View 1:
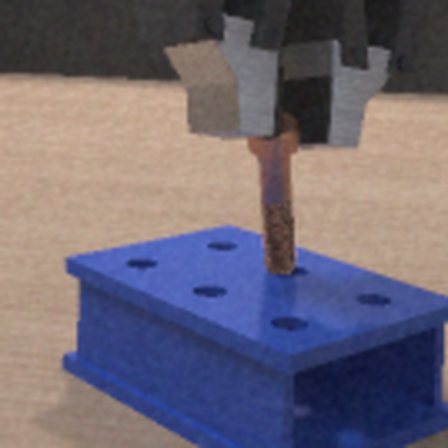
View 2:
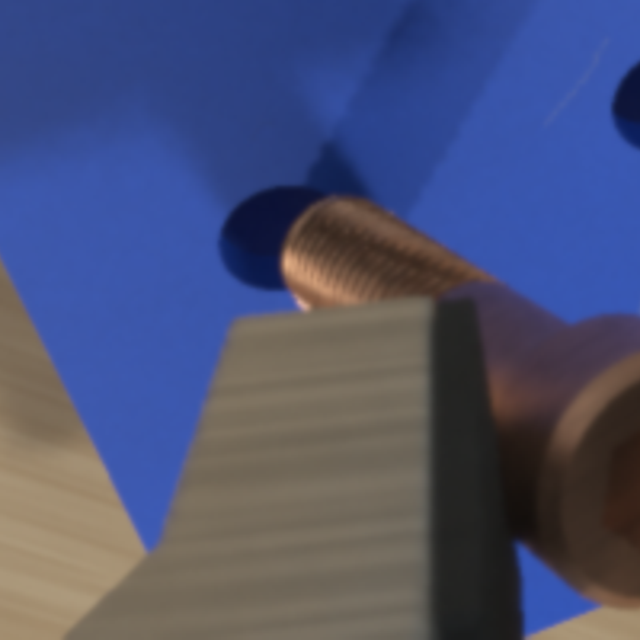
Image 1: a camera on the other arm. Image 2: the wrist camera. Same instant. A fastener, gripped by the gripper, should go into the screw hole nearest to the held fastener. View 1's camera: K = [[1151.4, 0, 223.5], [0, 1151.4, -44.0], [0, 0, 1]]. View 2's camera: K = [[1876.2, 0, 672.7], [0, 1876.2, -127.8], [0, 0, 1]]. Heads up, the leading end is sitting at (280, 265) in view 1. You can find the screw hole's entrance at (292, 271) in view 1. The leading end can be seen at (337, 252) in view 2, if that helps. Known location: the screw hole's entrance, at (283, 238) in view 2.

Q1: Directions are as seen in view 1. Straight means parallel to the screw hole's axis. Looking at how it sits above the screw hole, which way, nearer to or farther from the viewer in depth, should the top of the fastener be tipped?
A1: Away from the viewer
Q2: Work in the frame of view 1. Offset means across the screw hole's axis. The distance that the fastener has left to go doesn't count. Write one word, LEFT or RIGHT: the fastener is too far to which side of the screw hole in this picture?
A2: LEFT
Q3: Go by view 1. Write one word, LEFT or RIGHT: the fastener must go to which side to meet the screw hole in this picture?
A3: RIGHT
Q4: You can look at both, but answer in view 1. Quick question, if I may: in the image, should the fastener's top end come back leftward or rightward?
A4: It should come back 4° rightward.
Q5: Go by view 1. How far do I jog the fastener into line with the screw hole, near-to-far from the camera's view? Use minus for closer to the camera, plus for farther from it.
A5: +1.1 mm
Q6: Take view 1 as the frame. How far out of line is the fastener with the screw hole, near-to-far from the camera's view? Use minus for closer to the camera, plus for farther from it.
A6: -1.1 mm
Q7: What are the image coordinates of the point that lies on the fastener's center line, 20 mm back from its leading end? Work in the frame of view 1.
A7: (276, 199)
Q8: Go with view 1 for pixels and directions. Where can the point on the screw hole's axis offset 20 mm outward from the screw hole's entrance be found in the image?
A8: (294, 192)
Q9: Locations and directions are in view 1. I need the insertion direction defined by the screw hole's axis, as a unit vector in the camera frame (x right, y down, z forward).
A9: [-0.03, 1.00, 0.03]
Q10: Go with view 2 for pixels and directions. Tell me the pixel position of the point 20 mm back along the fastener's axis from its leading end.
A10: (465, 342)
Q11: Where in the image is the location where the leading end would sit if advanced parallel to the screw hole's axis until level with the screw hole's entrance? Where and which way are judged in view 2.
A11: (334, 238)
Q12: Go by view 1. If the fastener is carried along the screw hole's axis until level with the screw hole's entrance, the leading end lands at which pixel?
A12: (279, 271)
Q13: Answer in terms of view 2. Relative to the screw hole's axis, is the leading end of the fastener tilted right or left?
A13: left
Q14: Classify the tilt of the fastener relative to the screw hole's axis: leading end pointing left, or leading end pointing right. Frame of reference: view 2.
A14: left
